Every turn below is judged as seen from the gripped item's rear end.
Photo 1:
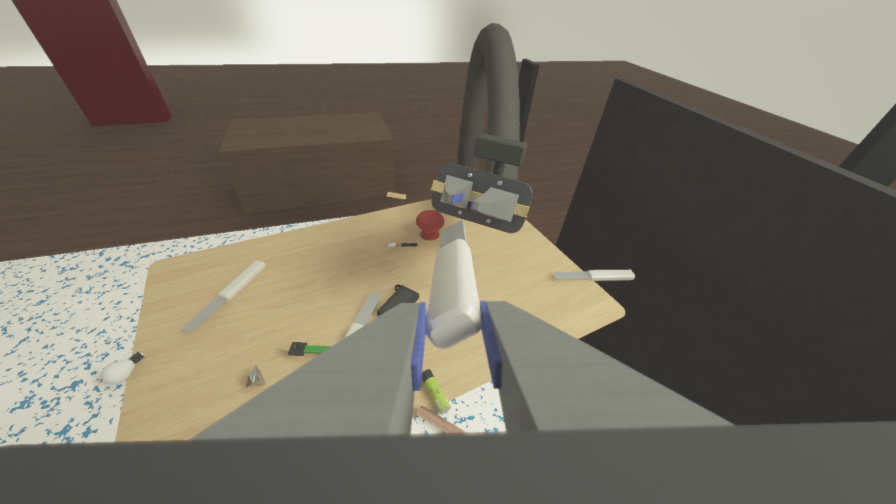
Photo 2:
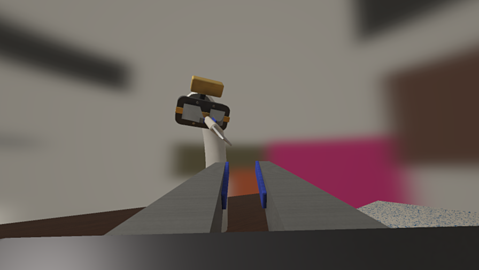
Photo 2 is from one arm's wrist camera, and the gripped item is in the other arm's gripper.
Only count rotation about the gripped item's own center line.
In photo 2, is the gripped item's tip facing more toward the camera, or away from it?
toward
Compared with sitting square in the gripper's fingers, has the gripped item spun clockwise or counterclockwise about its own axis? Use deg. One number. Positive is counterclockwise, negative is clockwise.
30
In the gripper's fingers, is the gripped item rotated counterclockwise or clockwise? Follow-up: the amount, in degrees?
counterclockwise, 30 deg
